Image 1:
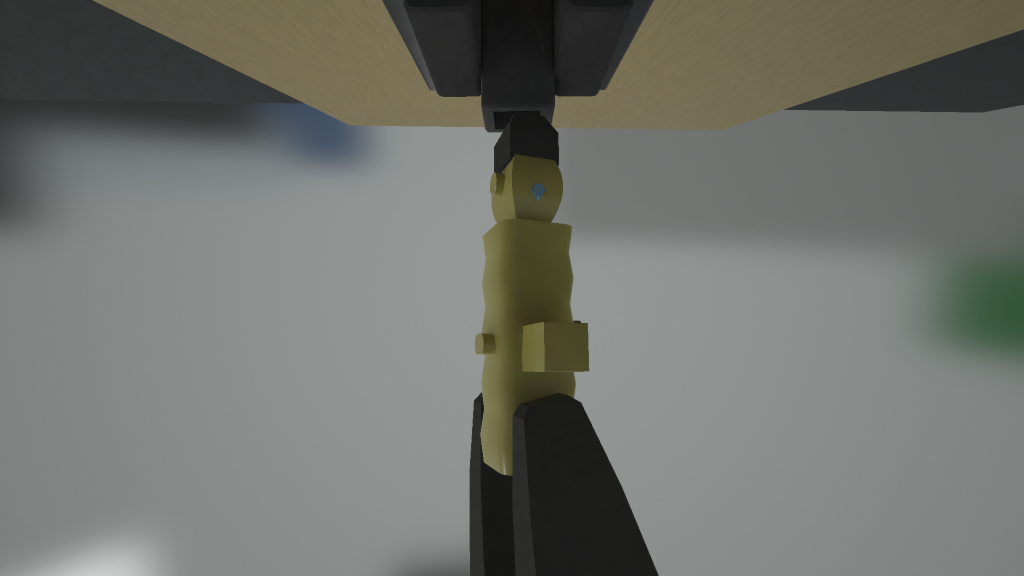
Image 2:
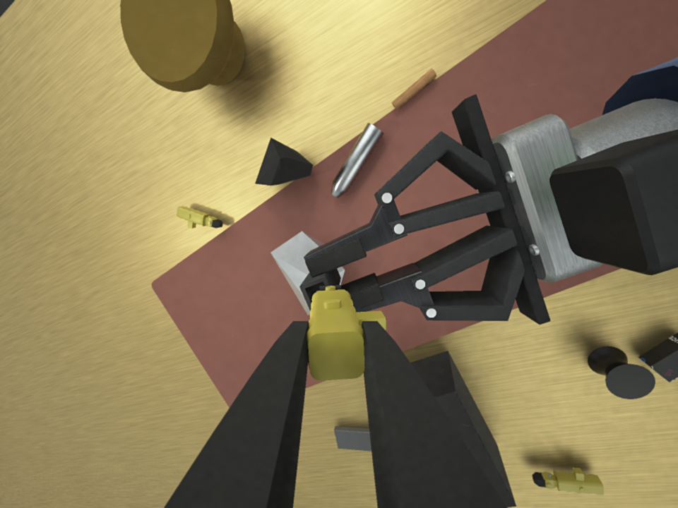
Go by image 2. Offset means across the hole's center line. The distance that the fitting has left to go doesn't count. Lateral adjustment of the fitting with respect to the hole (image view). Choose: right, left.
Left

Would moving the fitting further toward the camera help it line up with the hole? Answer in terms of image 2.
No

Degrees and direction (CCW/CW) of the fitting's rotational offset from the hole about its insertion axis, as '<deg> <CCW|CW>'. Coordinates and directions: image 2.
20 CW

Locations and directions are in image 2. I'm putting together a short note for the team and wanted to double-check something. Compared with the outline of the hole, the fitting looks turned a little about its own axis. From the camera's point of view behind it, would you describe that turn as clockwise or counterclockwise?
Clockwise

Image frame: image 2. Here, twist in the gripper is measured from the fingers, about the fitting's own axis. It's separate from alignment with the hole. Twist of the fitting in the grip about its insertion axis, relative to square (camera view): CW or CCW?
CCW

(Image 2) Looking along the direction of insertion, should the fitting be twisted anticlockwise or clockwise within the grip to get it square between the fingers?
clockwise

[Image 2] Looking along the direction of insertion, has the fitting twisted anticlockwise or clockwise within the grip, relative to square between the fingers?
anticlockwise

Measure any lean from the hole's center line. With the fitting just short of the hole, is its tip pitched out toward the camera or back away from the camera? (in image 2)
Back away from the camera

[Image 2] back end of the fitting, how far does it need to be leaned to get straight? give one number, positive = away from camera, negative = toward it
+5°

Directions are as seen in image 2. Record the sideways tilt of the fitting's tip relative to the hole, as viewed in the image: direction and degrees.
Left, 5°
